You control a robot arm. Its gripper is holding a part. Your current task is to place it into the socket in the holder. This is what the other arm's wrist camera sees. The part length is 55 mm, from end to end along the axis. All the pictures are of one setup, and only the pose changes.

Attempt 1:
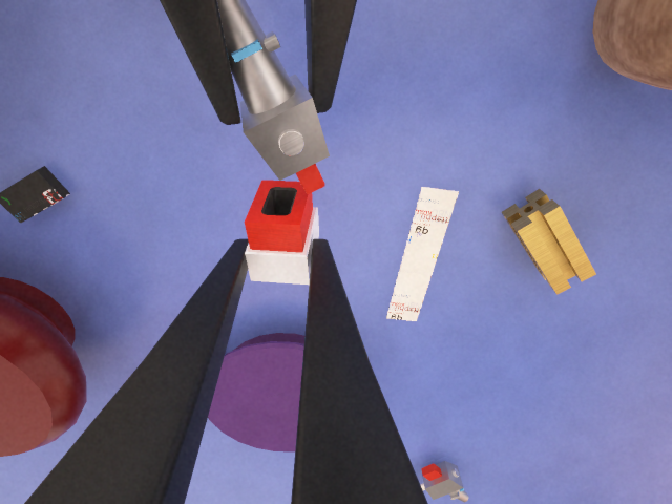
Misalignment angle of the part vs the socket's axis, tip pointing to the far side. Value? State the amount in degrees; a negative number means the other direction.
-6
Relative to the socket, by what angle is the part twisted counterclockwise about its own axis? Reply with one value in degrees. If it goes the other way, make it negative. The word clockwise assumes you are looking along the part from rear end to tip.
20
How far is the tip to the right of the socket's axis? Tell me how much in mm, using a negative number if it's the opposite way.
10
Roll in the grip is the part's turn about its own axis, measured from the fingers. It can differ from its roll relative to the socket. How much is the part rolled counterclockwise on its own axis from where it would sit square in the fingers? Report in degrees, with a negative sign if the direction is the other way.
-1

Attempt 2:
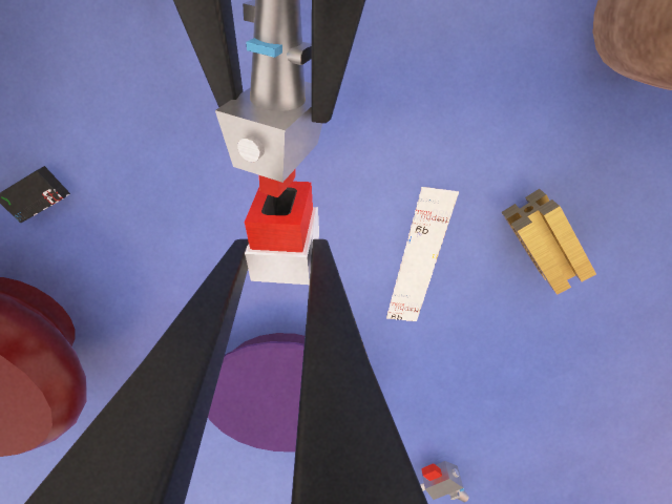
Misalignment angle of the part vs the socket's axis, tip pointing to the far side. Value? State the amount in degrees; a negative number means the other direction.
2
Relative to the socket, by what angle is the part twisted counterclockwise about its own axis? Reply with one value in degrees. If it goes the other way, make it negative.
-16
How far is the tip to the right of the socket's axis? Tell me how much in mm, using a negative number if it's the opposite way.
0
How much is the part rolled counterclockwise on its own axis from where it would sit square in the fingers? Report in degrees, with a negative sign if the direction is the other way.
-16

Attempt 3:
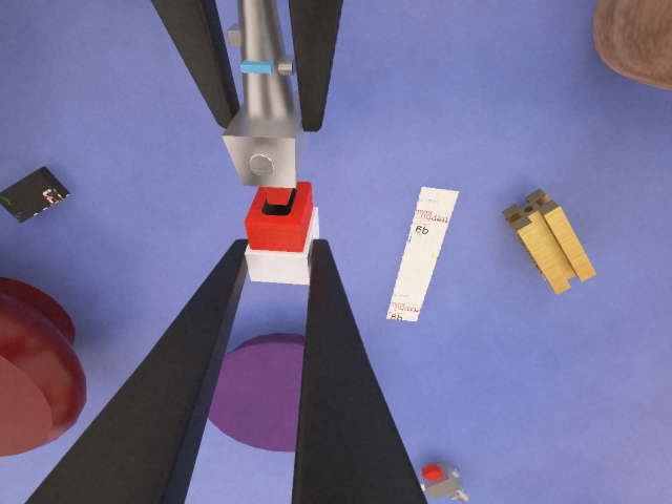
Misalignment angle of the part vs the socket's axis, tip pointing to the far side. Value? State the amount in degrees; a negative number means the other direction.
0
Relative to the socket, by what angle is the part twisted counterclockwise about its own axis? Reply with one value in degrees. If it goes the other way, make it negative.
0
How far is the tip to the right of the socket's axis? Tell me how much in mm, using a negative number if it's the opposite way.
1
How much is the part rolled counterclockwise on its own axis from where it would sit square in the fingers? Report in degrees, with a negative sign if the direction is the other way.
0

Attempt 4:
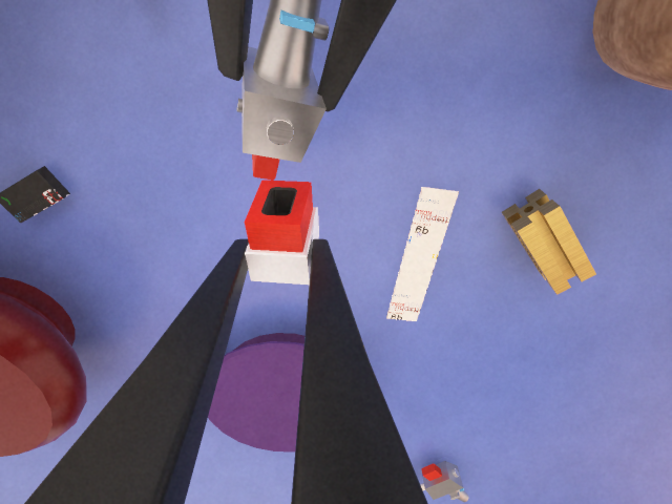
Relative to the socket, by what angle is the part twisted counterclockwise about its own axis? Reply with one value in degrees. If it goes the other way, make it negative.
16
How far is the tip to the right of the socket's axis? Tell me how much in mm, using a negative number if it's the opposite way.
-3
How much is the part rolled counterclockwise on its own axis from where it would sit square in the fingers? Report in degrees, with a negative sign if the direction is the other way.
16

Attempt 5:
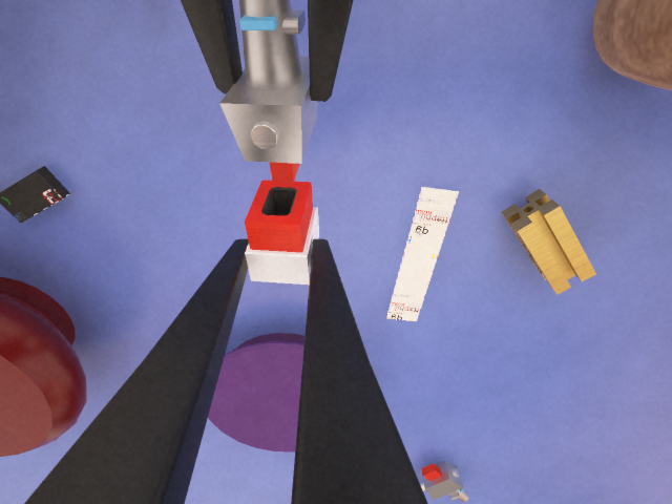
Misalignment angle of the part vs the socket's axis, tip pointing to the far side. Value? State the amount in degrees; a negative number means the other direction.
2
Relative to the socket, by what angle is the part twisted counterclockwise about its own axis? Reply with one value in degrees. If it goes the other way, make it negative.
-1
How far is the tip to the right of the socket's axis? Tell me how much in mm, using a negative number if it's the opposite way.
3
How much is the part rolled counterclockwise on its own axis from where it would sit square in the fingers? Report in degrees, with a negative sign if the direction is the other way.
-1

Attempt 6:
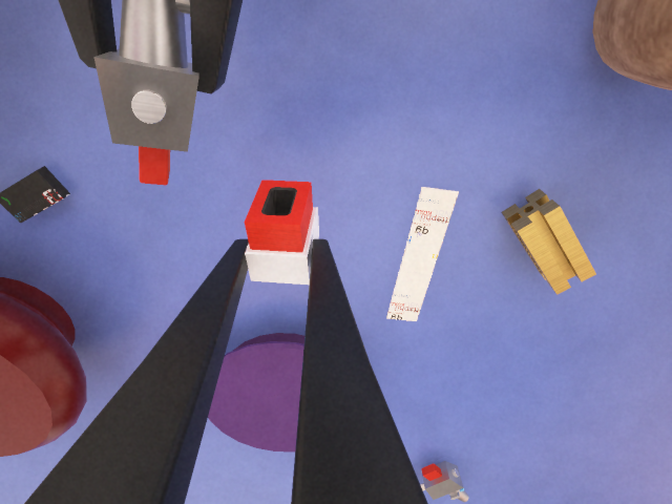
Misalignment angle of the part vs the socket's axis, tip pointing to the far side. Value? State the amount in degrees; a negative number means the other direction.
-12
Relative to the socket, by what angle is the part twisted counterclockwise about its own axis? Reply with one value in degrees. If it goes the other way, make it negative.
22
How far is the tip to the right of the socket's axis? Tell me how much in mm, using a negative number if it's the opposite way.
-30
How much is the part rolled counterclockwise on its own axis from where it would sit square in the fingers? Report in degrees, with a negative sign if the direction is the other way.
22

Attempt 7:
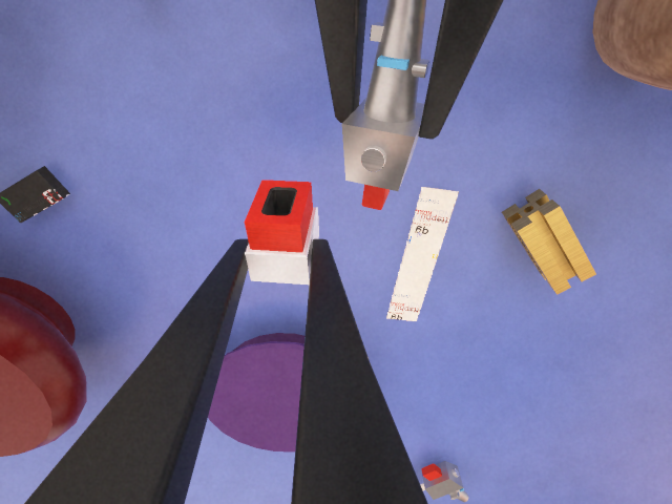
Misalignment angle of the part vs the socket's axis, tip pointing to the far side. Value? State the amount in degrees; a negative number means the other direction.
-6
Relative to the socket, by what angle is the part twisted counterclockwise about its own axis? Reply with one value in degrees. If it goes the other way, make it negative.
-12
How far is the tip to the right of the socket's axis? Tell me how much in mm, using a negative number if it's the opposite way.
29
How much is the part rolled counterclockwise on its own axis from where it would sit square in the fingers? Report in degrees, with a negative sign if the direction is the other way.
0

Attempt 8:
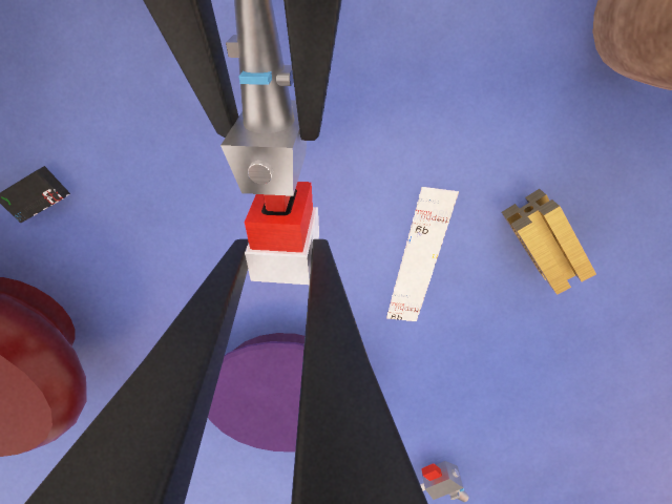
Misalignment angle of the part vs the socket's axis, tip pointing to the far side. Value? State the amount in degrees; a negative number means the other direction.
0
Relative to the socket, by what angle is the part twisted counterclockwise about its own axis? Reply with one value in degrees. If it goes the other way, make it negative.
0
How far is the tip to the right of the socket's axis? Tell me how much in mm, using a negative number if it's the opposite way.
0
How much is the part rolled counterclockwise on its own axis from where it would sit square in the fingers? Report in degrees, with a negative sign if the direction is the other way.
0
